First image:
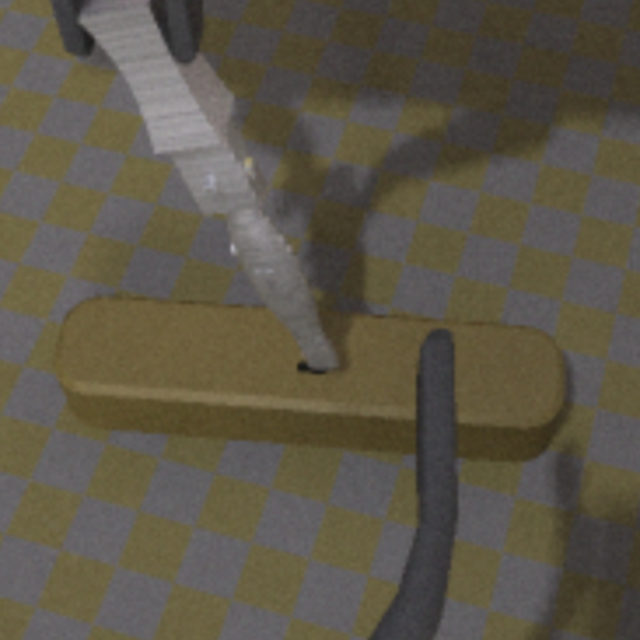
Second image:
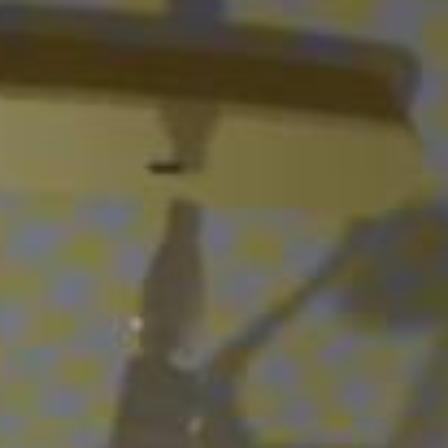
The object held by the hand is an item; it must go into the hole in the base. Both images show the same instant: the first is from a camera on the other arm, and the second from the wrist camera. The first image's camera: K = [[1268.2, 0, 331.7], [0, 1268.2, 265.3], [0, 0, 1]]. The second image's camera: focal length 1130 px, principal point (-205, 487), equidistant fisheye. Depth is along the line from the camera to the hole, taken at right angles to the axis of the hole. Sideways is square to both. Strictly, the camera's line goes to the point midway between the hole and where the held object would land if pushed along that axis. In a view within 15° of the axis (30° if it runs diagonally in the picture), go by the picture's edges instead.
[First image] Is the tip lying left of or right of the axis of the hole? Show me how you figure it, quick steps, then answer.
Tip at (325, 364), hole at (312, 367)
Gap along the axis ≈ 5.8 mm
Pushed straight in, it lands at (326, 380)
Its miss has a component of 13.0 px right
Scale that way ≈ 5.74 px/mm
Offset = 13.0 / 5.74 = 2.3 mm
=> Right

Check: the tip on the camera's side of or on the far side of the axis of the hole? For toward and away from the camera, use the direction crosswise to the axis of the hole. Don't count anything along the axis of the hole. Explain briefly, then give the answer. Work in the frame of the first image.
The first image: tip at (325, 364), hole at (312, 367)
The second image: tip at (186, 205), hole at (165, 168)
Let g be the gap along the axis, d the offset away from the first image's camera, and s the offset to the right in the first image
s ≈ 2.3 mm
In the first image it looks 0.3 mm out along the axis: 0.47 g + 0.88 d - 0.01 s = 0.3
In the second image it looks 6.2 mm out along the axis: 0.65 g - 0.72 d + 0.22 s = 6.2
Solving: g = 5.8 mm, d = -2.7 mm
=> Camera's side

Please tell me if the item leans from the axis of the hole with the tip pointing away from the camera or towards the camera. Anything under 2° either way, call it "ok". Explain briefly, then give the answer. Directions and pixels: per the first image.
Tip at (325, 364)
50 mm back along its center line: (214, 160)
If it were straight, that would be at (315, 190)
The difference has a component of 47.6 px away from the camera
At about 5.74 px/mm, that's 47.6 / 5.74 = 8.3 mm
Its tail end leans asin(8.3 / 50) = 10° that way, so its tip points towards the camera
=> Towards

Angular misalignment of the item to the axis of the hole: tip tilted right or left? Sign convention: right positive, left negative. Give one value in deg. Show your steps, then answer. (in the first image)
Tip at (325, 364)
50 mm back along its center line: (214, 160)
If it were straight, that would be at (315, 190)
The difference has a component of 100.3 px left
At about 7.18 px/mm, that's 100.3 / 7.18 = 14.0 mm
Its tail end leans asin(14.0 / 50) = 16° that way, so its tip points right
=> 16
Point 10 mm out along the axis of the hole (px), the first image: (310, 339)
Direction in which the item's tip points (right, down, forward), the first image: [0.31, 0.63, 0.71]
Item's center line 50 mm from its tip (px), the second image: (154, 421)
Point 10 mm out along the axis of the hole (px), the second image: (178, 210)
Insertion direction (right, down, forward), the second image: [0.03, -0.82, 0.57]
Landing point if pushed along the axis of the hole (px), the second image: (178, 181)
